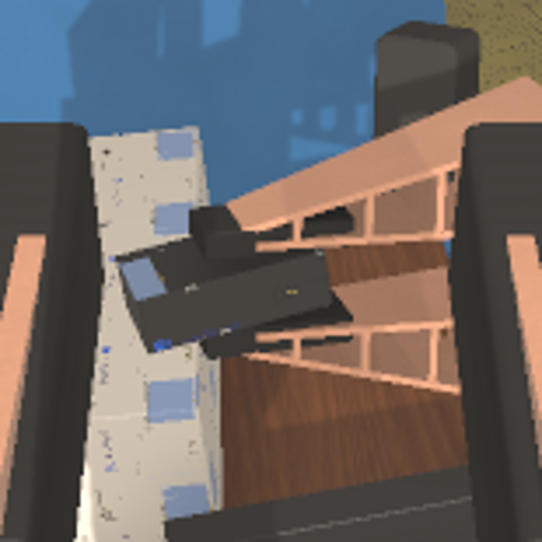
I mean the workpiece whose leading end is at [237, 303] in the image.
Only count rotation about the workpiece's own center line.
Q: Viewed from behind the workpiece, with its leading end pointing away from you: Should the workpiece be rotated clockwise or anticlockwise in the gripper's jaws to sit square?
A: Anticlockwise
